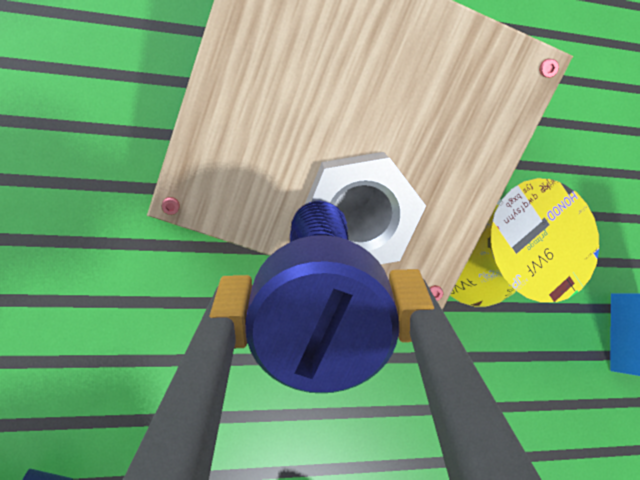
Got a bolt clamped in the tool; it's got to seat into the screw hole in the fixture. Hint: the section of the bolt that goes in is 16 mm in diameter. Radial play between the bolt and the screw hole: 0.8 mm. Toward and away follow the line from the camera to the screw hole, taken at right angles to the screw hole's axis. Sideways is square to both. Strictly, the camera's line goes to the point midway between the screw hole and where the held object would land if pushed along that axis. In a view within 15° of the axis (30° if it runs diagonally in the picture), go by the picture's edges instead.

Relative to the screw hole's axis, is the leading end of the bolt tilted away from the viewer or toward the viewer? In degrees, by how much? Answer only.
0°
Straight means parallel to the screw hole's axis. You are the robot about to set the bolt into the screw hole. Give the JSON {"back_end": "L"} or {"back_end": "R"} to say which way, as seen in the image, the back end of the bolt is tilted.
{"back_end": "L"}
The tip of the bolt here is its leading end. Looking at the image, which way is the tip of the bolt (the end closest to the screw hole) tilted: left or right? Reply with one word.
right
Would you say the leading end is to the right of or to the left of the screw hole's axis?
Left
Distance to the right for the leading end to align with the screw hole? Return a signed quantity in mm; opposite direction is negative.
+12.8
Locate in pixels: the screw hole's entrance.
(363, 216)
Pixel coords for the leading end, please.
(318, 225)
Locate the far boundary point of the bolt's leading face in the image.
(327, 247)
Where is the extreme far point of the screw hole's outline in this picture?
(373, 242)
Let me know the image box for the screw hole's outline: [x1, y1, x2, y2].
[333, 187, 393, 244]
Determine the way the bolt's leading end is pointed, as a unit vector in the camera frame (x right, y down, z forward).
[-0.02, -0.40, 0.92]
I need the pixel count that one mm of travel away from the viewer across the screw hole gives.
3.3
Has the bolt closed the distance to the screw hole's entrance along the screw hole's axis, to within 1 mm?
Yes
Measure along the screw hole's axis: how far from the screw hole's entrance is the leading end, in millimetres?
0.8 mm
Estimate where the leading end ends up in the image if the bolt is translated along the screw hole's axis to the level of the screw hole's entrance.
(318, 224)
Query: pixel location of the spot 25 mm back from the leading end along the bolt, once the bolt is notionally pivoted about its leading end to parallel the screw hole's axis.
(328, 260)
